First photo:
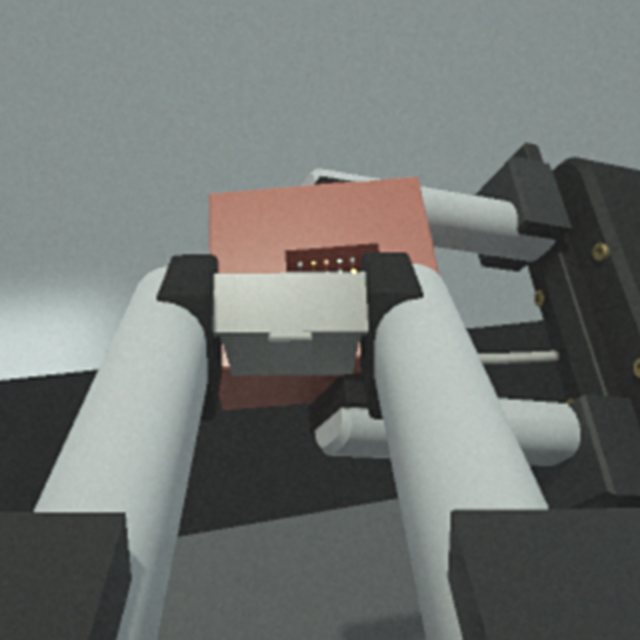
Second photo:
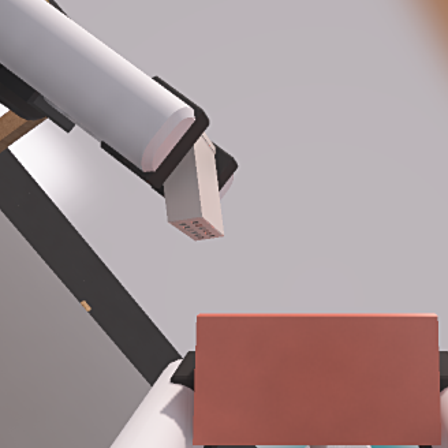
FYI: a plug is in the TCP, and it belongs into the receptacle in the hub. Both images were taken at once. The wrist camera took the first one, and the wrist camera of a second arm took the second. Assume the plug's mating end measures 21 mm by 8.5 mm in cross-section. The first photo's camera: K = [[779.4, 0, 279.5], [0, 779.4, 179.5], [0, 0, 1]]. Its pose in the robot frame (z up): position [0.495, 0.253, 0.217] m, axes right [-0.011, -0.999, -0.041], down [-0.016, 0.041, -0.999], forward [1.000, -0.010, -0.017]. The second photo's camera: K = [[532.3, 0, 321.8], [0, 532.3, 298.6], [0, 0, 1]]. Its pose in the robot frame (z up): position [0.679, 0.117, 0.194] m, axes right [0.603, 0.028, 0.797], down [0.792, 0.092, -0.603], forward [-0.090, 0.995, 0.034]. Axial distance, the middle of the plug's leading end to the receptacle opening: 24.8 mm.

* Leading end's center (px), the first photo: (291, 351)
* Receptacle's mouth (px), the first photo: (333, 263)
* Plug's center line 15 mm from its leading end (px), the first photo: (290, 325)
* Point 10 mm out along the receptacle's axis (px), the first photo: (333, 240)
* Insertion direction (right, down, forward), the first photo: [0.05, 0.59, 0.81]
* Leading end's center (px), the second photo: (198, 230)
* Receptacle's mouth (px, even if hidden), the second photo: (318, 322)
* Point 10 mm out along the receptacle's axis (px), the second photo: (318, 280)
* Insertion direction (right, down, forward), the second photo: [0.00, 0.99, -0.12]
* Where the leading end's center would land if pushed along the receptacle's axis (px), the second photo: (195, 326)
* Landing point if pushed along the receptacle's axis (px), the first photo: (296, 401)
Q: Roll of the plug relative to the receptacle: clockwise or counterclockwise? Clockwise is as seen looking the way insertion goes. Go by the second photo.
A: Clockwise
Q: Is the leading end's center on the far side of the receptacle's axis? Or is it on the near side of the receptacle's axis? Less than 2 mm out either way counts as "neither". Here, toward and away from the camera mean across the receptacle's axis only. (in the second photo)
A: Far side
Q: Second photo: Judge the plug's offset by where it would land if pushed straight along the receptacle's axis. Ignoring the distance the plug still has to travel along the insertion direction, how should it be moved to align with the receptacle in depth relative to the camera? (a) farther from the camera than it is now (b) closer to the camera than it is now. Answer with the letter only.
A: b
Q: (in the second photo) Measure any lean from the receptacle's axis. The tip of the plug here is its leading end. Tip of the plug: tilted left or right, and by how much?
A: Right by 8°
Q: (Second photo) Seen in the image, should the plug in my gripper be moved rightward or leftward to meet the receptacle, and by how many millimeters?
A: Rightward, 29.5 mm
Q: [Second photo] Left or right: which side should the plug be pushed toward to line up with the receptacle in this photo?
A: right
